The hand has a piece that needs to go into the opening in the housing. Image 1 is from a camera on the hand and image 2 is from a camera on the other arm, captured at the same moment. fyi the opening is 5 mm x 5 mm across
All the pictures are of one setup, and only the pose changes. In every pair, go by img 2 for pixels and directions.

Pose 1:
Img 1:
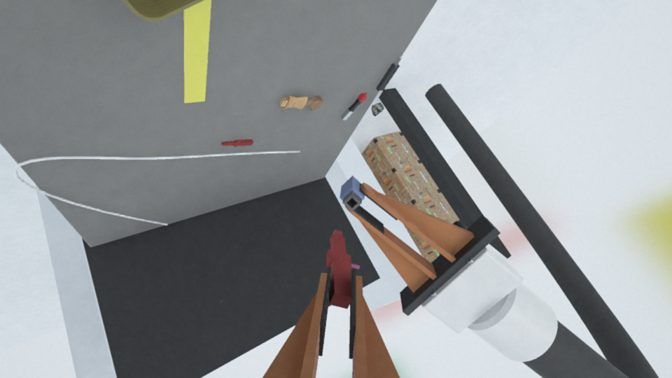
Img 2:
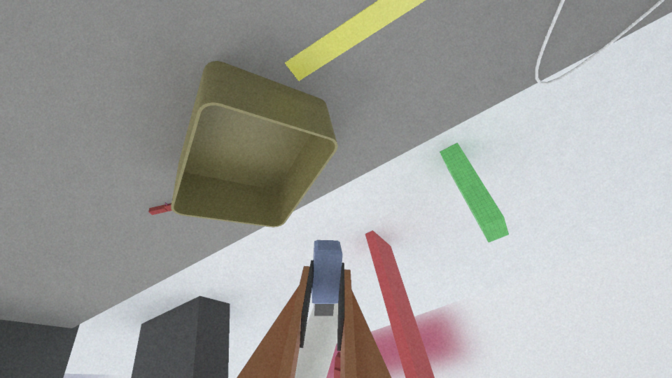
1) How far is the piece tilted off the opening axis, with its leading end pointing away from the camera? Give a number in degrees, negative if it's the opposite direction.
6.8
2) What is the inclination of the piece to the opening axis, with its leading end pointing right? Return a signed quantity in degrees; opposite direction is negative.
-0.8

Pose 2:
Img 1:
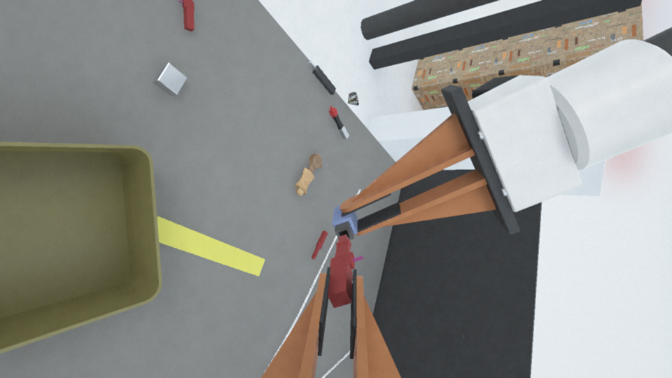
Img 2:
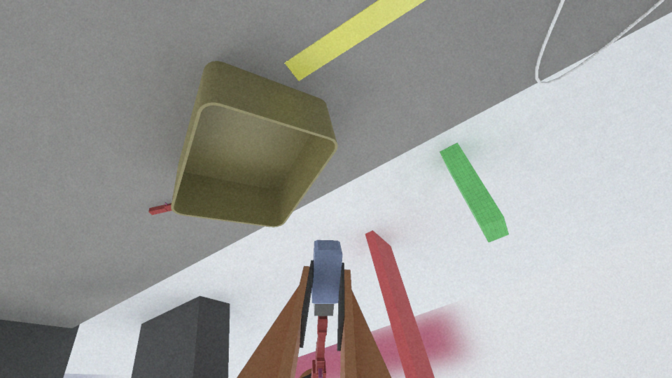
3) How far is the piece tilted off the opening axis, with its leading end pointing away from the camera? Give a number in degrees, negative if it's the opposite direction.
0.0
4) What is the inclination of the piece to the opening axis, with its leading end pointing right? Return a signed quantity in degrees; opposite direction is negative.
0.0
